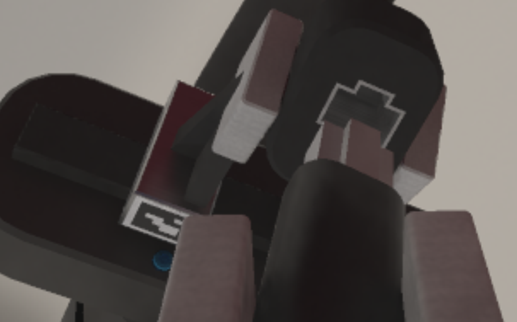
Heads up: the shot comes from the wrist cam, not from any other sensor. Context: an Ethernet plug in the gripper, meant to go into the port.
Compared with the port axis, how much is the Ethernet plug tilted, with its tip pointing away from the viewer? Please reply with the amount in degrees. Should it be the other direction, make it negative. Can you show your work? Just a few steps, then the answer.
If it were straight, the Ethernet plug would be seen about 30° from end-on
It's seen about 28° from end-on
Its back end leans 30 - 28 = 2° toward the viewer, so its tip points away from the viewer
So: 2

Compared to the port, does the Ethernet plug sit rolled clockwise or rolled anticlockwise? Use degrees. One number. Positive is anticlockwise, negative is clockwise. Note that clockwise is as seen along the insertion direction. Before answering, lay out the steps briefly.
Across its tip, its midline runs from [315, 136] to [383, 168]
Matched to the port, that would run from [315, 136] to [383, 168]
So it's rolled about 0°
So: 0

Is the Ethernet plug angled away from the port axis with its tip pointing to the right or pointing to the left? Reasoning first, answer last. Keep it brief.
Tip at [349, 152]
30 mm back along its center line: [335, 270]
If it were straight, that would be at [359, 275]
The difference has a component of 22.8 px to the left
At about 8.33 px/mm, that's 22.8 / 8.33 = 2.7 mm
Its back end leans asin(2.7 / 30) = 5° that way, so its tip points to the right
So: Right

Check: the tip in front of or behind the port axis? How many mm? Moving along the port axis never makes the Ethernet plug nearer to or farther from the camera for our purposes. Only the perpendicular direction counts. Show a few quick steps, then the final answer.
Tip at [349, 152], port at [360, 117]
Gap along the axis ≈ 23.1 mm
Pushed straight in, it lands at [344, 88]
Its miss has a component of 30.5 px toward the viewer
Scale that way ≈ 5.05 px/mm
Offset = 30.5 / 5.05 = 6.0 mm
So: 6.0 mm in front

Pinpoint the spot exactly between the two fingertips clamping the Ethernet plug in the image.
[328, 298]

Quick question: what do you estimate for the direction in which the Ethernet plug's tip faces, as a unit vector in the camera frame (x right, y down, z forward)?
[0.07, -0.43, 0.90]

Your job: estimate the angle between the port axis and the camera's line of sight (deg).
27
